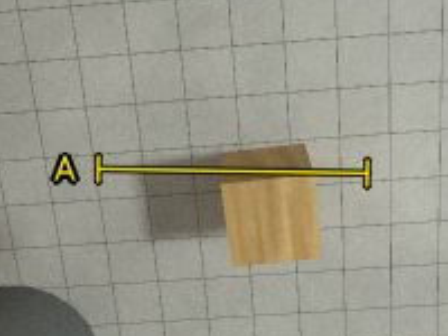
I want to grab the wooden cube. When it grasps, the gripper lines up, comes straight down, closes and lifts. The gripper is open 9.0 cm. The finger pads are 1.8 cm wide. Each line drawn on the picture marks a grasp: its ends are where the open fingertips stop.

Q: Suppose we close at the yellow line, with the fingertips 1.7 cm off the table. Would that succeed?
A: Yes.
